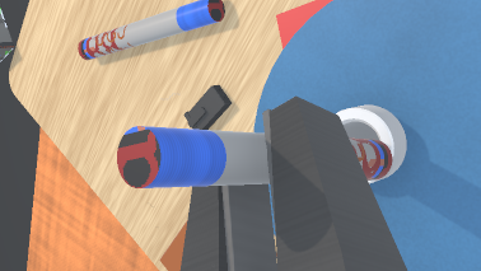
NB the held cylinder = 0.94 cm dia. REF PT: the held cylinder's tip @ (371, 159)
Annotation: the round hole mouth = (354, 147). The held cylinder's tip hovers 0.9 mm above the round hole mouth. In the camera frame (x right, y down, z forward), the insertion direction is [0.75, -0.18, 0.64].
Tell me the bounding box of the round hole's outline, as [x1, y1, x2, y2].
[331, 121, 379, 172]
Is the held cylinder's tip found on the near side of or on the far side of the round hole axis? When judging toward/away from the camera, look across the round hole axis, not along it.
near side
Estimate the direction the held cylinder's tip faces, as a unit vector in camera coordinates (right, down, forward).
[0.75, -0.02, 0.67]
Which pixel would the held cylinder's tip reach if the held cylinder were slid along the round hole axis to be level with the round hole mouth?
(373, 159)
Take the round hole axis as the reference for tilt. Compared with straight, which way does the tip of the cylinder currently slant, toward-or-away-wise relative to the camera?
Away from the camera
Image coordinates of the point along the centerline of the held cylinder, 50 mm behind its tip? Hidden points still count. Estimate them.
(239, 158)
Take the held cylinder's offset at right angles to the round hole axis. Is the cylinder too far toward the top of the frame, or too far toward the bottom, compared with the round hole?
Too far toward the bottom
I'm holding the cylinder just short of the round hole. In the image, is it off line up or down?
down
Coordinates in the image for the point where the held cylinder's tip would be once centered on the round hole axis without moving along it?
(352, 147)
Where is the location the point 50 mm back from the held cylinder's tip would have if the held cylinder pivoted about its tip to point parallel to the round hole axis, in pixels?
(235, 204)
